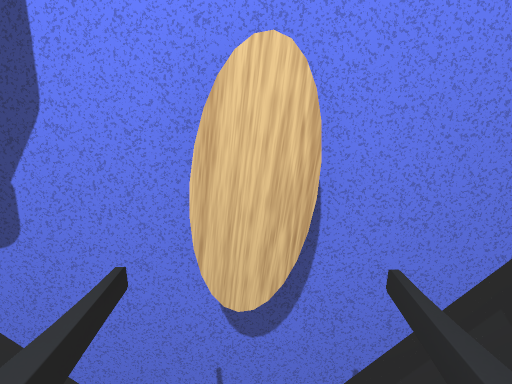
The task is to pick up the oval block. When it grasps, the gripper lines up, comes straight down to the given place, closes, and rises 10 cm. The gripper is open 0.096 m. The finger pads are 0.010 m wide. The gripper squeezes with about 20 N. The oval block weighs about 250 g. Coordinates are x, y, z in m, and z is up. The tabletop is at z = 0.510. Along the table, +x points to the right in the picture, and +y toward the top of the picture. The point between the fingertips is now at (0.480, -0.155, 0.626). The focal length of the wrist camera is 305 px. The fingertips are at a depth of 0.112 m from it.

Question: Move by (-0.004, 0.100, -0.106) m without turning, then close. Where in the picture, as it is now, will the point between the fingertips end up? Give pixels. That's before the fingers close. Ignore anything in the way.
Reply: (251, 36)

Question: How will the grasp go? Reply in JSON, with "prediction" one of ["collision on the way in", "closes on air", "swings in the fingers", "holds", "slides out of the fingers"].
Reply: {"prediction": "slides out of the fingers"}
